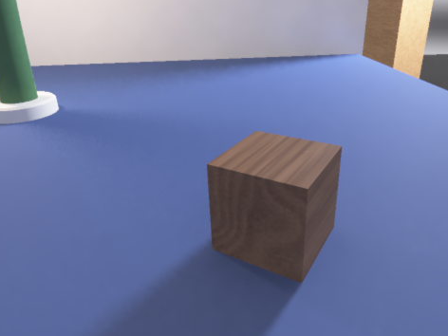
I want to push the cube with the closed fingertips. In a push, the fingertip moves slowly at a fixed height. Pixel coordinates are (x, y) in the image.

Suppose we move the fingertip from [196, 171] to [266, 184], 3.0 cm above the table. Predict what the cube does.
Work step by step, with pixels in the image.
In the image, it goes mostly right.
The center of mass is at [276, 198].
The push's line passes above the center of mass.
Pushing right, above the center of mass, turns it clockwise.
Answer: It slides, and turns clockwise by about 20° (seen from above).
